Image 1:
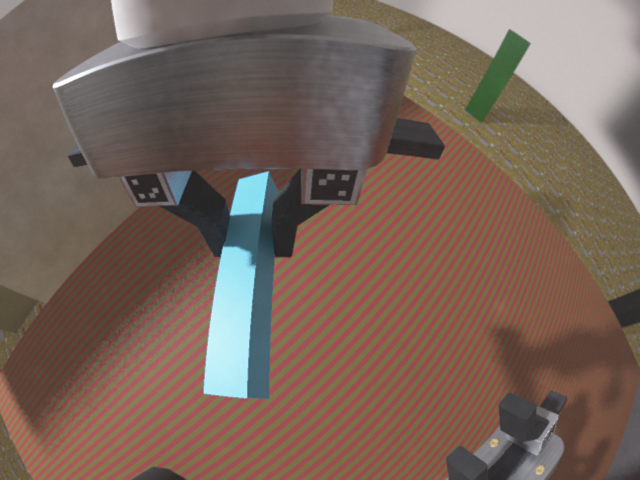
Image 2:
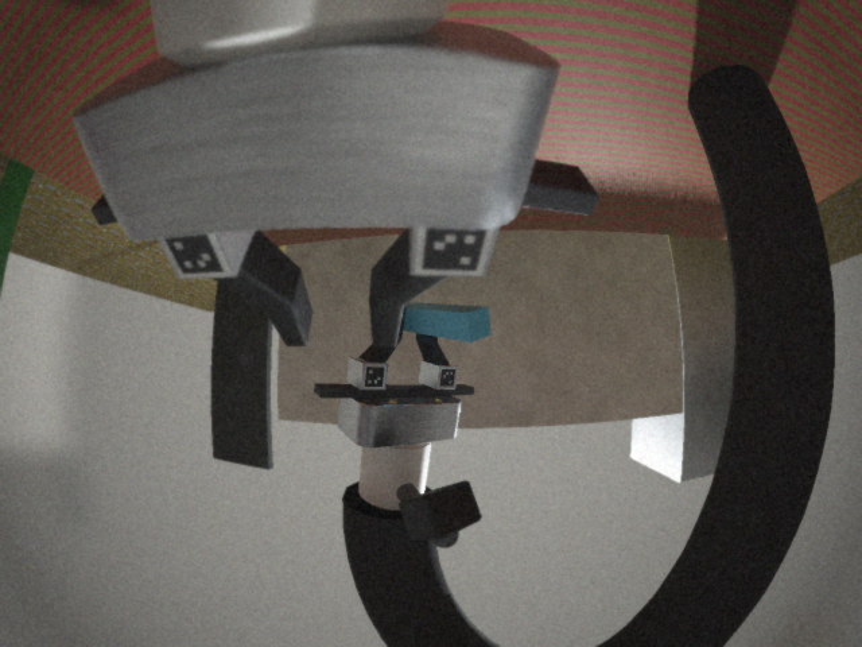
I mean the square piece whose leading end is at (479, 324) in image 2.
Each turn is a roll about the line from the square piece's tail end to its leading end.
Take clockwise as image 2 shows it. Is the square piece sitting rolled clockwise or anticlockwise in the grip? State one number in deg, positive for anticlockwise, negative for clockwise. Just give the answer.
19
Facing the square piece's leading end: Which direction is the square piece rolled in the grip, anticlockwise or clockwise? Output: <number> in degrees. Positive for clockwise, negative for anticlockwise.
-19
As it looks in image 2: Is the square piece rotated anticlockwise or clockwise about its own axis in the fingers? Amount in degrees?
19° anticlockwise
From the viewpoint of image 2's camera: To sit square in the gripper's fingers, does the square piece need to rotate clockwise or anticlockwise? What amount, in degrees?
19° clockwise
